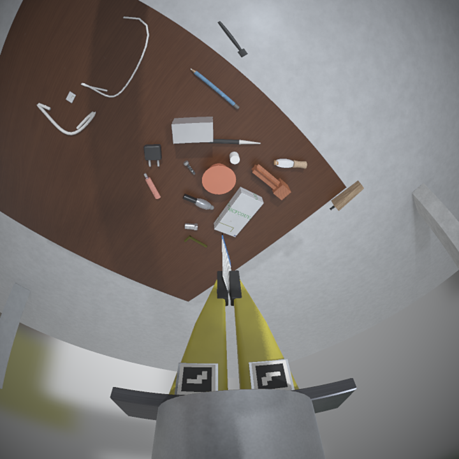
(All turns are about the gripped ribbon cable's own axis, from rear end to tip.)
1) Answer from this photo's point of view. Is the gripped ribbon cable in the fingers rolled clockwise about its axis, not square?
no
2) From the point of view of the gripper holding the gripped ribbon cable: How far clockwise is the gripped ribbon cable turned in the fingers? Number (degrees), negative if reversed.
-13
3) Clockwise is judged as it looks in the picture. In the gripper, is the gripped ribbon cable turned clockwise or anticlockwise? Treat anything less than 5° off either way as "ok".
anticlockwise
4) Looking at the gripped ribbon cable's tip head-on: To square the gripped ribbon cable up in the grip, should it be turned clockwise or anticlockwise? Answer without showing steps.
anticlockwise
